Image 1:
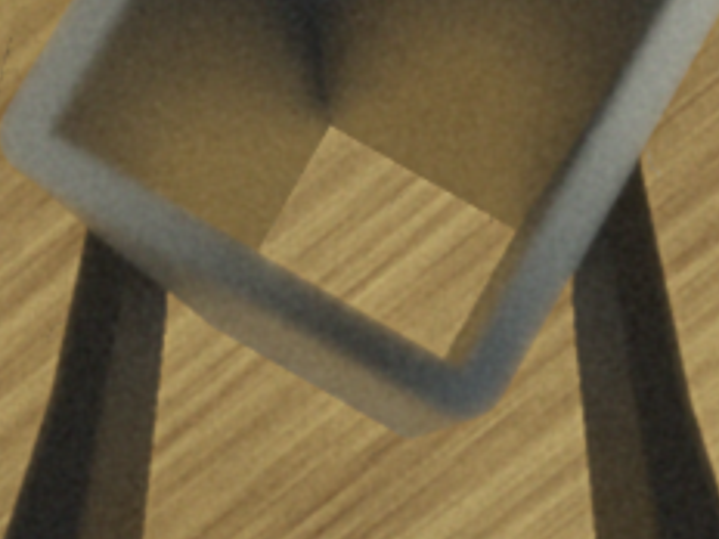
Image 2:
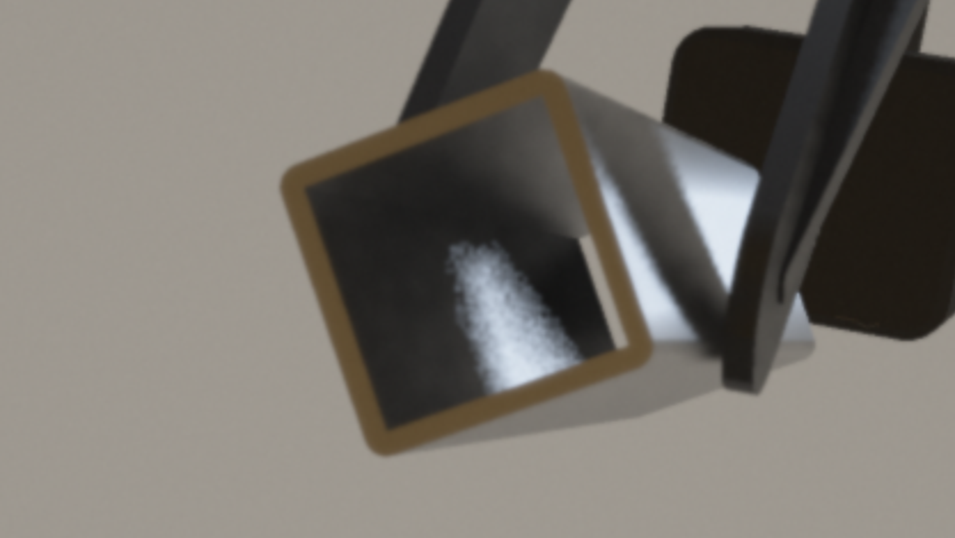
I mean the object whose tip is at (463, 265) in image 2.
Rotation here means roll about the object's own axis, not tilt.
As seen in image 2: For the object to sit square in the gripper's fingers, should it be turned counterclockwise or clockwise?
clockwise

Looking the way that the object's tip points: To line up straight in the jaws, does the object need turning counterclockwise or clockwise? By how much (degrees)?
counterclockwise, 29.5°

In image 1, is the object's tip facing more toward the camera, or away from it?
away

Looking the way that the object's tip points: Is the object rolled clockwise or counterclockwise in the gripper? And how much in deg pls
clockwise, 29.5°

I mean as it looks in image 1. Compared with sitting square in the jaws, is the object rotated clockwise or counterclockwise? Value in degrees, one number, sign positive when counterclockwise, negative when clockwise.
-29.5
